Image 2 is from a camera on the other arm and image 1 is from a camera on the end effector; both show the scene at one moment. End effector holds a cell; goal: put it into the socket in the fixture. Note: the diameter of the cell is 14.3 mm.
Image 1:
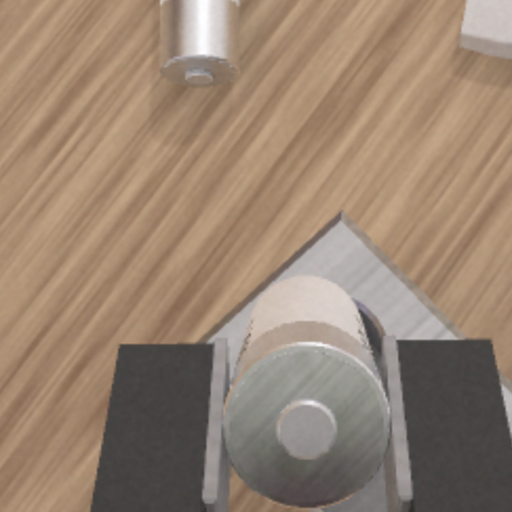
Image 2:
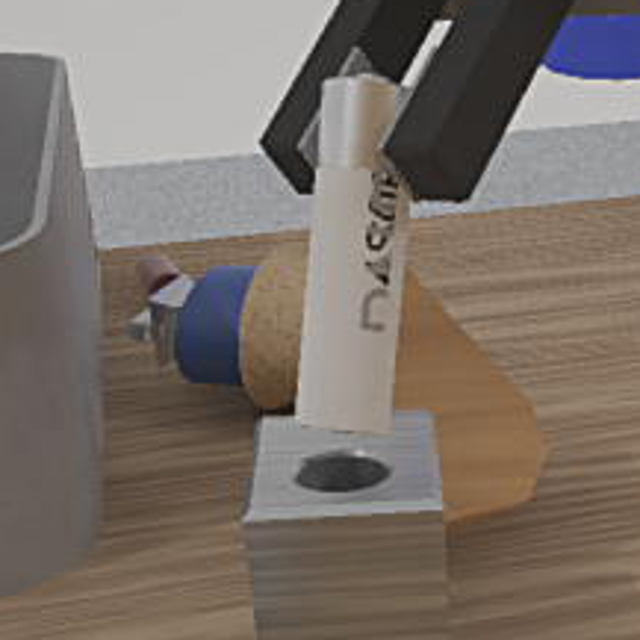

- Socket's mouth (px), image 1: (327, 353)
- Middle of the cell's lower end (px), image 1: (305, 331)
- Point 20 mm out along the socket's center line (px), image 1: (314, 324)
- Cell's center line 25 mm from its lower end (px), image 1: (305, 369)
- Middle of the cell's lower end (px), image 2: (341, 429)
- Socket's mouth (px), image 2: (342, 470)
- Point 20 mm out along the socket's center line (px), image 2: (331, 348)
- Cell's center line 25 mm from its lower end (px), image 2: (356, 262)
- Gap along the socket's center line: 8.0 mm
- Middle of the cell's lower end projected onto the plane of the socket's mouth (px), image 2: (345, 477)
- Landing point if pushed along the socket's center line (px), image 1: (310, 343)
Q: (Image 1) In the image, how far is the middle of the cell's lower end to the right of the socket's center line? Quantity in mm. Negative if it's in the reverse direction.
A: -2.1
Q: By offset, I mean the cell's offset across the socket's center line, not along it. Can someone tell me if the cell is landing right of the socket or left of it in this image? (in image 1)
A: It's landing left of it.
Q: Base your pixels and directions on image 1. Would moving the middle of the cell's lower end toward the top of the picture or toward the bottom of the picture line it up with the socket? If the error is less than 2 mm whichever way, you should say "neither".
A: neither
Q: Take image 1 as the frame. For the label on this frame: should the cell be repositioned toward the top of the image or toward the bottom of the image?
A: Bottom
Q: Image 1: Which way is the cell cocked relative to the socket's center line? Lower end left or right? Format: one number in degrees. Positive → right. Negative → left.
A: -5
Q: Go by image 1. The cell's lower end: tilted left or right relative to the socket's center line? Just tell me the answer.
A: Left
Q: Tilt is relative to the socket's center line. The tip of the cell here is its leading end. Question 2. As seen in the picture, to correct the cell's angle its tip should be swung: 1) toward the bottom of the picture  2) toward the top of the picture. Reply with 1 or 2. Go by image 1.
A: 1
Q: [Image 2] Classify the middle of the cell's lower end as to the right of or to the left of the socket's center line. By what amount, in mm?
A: Right, 0.5 mm
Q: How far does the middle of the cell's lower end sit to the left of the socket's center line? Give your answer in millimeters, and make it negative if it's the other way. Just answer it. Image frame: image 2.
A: -0.5
